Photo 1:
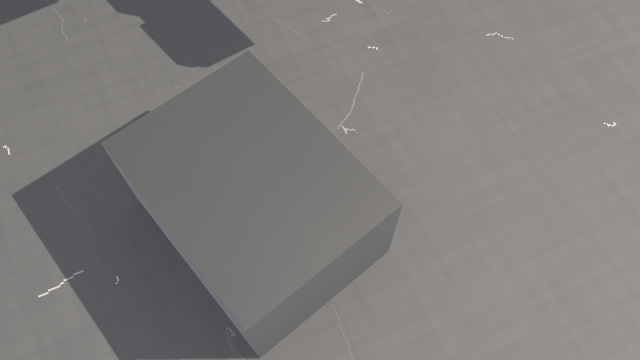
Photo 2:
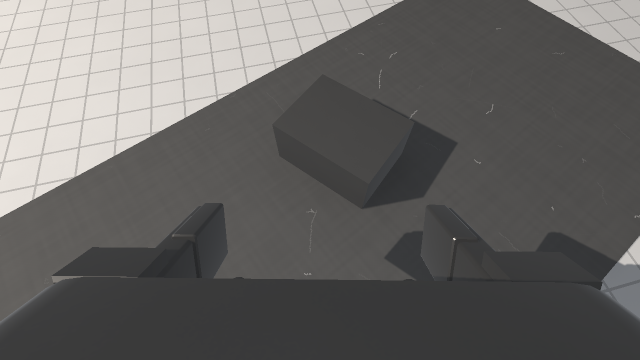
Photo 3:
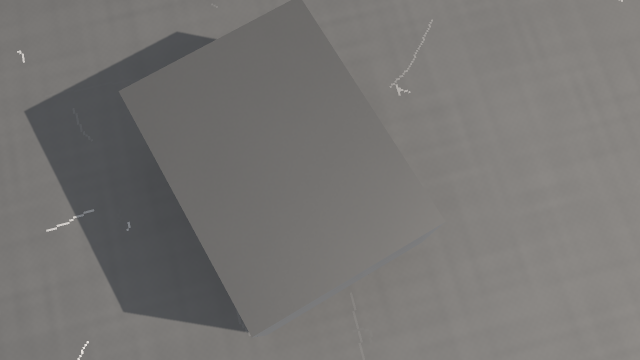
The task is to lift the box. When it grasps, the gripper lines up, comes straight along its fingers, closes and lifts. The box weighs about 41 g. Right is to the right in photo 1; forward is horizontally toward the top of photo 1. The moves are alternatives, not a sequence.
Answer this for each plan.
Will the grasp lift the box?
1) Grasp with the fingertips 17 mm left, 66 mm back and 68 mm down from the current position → No.
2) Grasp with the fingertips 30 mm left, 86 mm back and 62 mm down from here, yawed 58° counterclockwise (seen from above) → Yes.
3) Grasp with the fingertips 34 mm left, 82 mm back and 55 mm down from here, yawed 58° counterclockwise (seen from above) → Yes.
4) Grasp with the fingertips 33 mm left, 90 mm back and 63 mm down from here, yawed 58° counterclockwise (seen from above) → Yes.
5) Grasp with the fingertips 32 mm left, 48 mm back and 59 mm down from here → No.
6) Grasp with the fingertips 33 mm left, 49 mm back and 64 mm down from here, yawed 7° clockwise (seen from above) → No.
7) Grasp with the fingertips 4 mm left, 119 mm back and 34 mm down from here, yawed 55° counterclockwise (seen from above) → No.
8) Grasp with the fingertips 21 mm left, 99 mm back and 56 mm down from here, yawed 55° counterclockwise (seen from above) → Yes.
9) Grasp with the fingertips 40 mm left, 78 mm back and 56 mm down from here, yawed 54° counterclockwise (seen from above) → Yes.
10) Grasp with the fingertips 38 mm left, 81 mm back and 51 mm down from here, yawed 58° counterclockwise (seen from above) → Yes.
